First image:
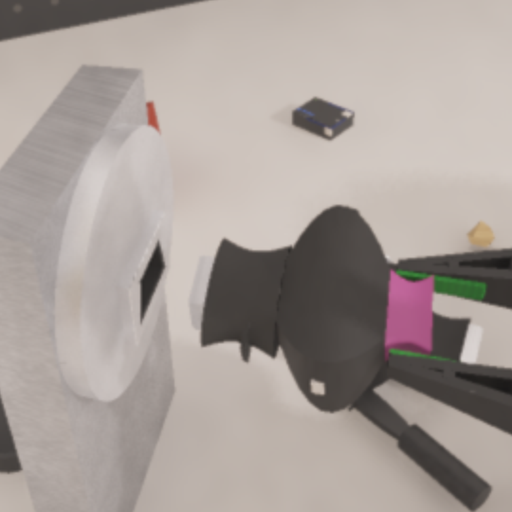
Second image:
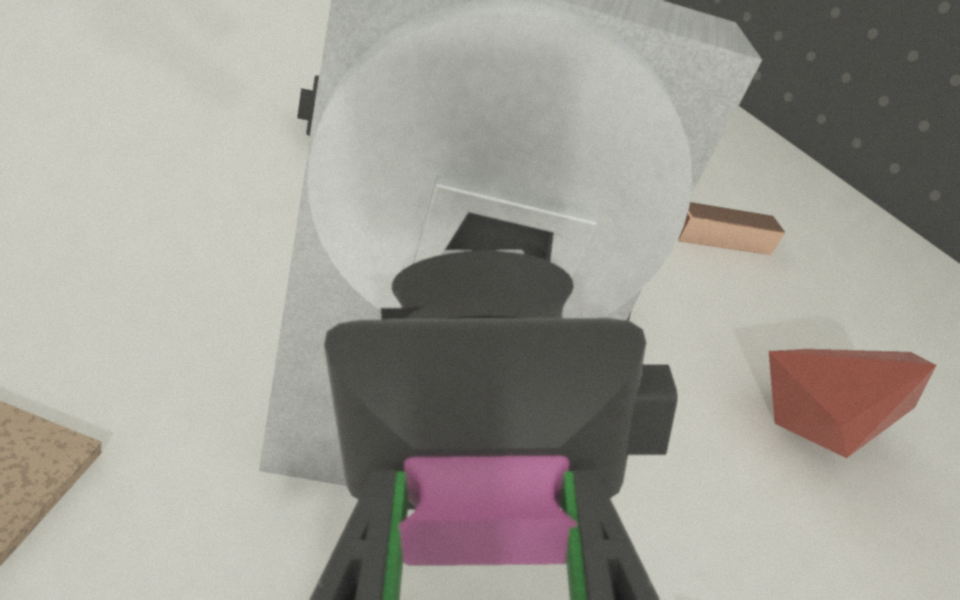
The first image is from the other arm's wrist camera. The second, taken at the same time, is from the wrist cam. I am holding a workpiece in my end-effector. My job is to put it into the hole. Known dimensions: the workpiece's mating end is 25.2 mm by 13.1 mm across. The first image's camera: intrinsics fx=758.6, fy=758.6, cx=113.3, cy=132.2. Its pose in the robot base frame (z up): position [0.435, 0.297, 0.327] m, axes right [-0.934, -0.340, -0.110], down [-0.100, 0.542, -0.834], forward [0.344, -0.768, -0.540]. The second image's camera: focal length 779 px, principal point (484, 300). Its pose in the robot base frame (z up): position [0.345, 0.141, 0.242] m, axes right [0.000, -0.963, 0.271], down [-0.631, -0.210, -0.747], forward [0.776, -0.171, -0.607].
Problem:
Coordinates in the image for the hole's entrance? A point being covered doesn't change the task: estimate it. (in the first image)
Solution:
(151, 277)

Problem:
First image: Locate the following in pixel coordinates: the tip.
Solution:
(196, 287)

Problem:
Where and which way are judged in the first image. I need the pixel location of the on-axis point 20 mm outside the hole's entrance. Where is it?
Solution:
(204, 286)

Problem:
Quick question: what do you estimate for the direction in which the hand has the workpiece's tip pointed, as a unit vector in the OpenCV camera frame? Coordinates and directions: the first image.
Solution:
[-0.93, -0.06, 0.37]

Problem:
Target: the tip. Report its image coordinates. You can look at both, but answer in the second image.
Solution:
(482, 272)

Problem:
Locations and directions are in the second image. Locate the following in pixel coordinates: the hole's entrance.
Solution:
(501, 249)

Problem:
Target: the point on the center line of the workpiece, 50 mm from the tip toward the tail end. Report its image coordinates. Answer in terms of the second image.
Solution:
(485, 423)

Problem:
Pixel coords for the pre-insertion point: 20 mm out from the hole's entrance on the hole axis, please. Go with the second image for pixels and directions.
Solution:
(502, 297)

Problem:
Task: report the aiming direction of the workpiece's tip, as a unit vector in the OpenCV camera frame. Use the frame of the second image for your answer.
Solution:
[-0.01, -0.60, 0.80]

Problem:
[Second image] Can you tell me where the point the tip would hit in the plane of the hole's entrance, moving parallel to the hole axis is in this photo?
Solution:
(482, 226)

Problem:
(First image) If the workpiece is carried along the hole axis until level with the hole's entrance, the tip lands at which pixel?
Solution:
(144, 278)

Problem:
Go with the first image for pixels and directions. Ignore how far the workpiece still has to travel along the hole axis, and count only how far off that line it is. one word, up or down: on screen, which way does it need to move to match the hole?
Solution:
up

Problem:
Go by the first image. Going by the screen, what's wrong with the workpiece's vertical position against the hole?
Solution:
It's low

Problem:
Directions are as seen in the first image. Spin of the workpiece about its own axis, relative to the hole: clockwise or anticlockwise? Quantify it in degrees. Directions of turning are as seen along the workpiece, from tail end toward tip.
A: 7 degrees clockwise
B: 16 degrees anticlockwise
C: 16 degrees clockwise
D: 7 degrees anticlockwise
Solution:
B

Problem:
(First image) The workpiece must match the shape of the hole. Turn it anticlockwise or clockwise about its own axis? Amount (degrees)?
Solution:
Clockwise, 16 degrees

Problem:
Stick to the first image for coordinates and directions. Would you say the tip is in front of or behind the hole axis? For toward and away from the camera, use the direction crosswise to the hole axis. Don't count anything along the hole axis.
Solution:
In front

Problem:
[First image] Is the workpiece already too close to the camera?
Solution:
Yes

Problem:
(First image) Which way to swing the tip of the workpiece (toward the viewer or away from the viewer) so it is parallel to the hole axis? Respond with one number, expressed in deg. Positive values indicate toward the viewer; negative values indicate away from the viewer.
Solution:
+2

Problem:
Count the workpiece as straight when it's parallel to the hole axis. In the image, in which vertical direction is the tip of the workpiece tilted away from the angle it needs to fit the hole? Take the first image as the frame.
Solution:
Down
